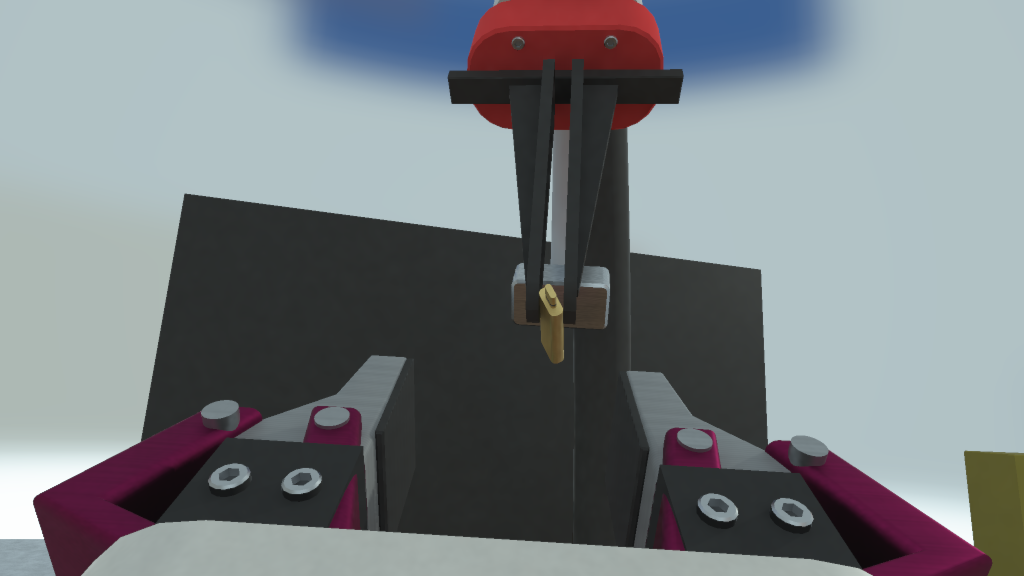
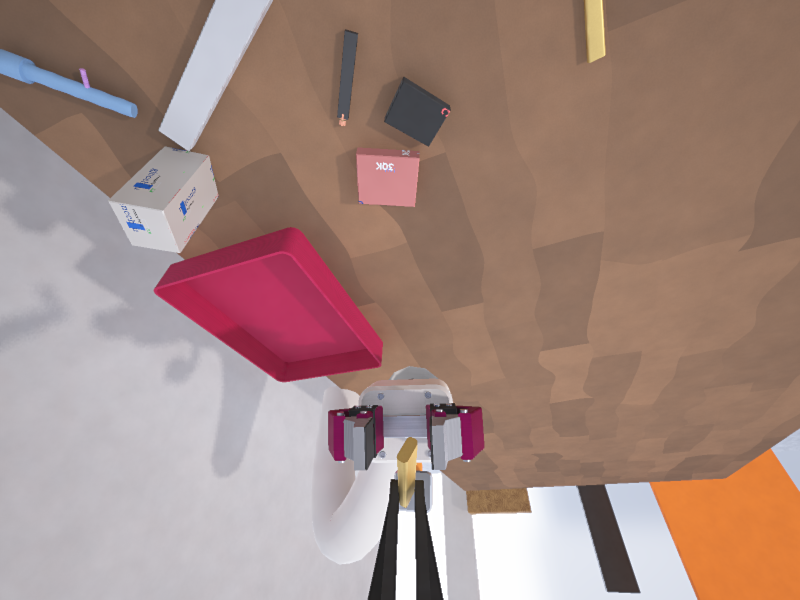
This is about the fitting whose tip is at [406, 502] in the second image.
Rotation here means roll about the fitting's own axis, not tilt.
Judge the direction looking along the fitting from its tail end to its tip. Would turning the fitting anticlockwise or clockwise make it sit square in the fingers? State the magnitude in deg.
Anticlockwise, 28°
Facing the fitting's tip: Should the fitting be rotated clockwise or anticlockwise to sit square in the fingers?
Clockwise
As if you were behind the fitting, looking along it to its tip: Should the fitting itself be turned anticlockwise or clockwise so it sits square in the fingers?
Anticlockwise
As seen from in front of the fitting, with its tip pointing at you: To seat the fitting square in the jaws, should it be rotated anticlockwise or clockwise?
Clockwise
